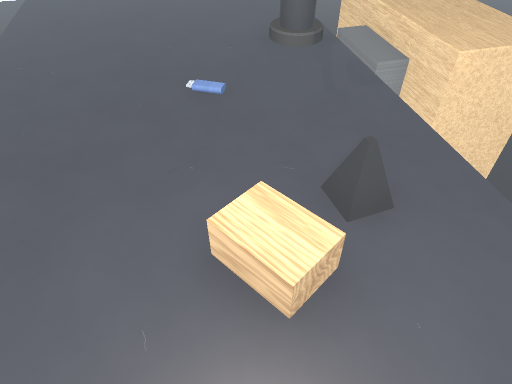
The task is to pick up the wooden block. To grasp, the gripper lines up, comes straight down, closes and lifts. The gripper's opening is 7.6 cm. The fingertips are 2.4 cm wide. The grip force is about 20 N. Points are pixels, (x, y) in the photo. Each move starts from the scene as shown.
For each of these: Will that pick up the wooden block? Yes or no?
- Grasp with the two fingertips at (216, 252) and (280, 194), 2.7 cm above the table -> Yes
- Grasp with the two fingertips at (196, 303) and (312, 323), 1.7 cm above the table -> No
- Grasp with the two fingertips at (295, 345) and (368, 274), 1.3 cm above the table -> No
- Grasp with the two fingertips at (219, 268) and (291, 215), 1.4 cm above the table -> Yes
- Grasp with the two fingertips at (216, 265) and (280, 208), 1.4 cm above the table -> Yes
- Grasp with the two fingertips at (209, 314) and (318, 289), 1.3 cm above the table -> No
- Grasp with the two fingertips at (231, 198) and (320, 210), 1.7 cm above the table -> No
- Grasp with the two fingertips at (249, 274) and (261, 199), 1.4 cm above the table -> No
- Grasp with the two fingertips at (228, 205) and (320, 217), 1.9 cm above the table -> No
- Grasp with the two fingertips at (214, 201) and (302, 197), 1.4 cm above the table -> No
